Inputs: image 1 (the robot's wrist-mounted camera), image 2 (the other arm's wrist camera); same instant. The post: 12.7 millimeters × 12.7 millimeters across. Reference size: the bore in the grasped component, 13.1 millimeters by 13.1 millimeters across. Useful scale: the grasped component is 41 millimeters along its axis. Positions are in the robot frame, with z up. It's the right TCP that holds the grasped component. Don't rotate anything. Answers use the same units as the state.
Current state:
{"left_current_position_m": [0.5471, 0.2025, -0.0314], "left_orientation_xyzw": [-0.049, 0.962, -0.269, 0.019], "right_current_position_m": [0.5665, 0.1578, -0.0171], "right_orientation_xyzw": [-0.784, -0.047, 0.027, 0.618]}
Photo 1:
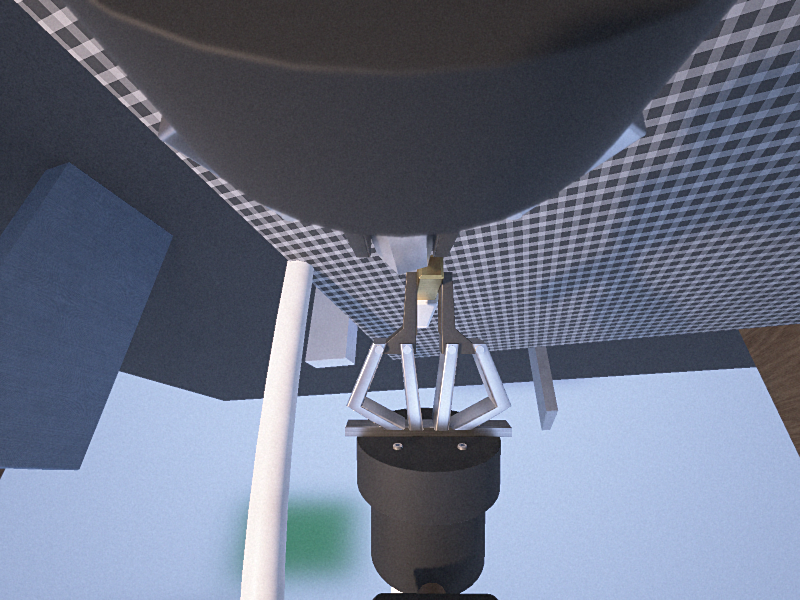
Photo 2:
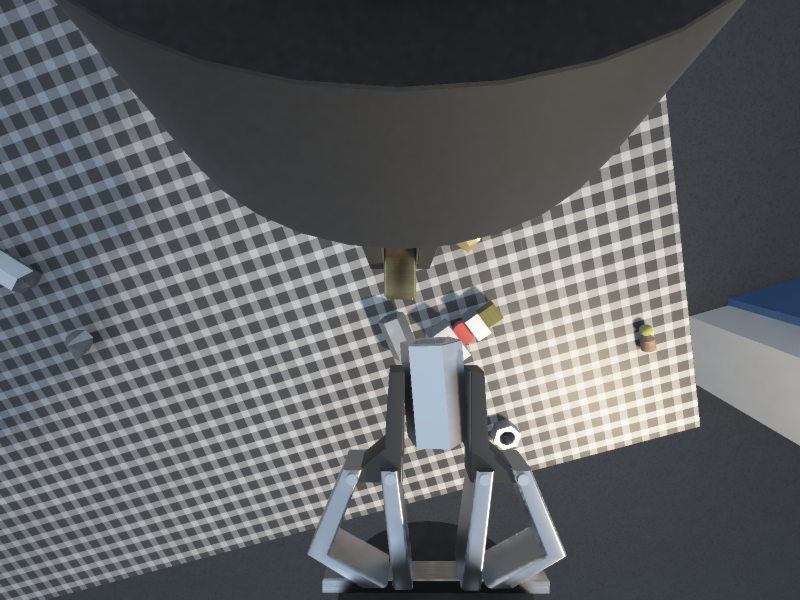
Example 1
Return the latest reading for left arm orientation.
[-0.049, 0.962, -0.269, 0.019]
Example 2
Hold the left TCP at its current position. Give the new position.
[0.5471, 0.2025, -0.0314]
